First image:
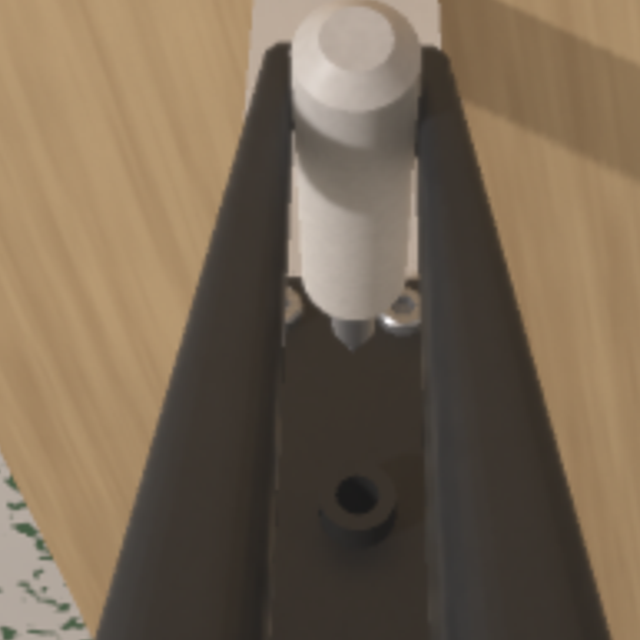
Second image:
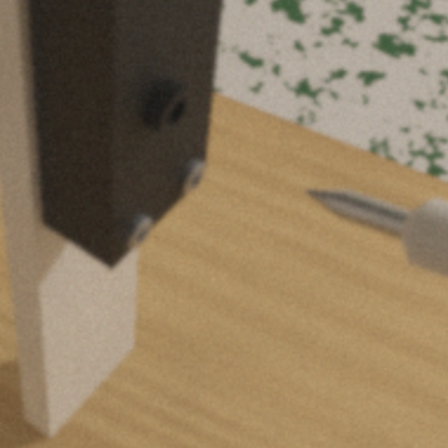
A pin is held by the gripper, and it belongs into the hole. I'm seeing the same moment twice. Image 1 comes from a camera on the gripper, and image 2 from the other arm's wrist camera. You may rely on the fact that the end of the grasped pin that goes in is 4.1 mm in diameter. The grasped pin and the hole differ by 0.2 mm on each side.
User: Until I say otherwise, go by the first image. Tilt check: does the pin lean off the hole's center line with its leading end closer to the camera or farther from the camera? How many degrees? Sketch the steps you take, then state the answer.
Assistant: If it were straight, the pin would be seen about 38° from end-on
It's seen about 21° from end-on
Its rear end leans 38 - 21 = 17° closer to the camera, so its leading end points farther from the camera
=> Farther, 17°
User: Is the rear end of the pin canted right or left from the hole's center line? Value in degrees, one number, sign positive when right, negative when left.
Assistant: 0
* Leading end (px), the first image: (353, 347)
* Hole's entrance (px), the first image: (357, 494)
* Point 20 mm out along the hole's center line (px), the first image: (358, 372)
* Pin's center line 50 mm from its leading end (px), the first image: (355, 93)
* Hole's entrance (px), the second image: (177, 112)
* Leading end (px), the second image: (306, 191)
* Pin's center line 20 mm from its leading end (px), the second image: (435, 236)
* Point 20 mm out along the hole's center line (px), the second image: (291, 180)
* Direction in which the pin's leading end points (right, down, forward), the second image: [-0.74, -0.31, 0.59]
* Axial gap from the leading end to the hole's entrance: 22.3 mm
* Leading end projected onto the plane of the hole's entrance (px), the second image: (178, 116)
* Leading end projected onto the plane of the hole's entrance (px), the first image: (352, 485)
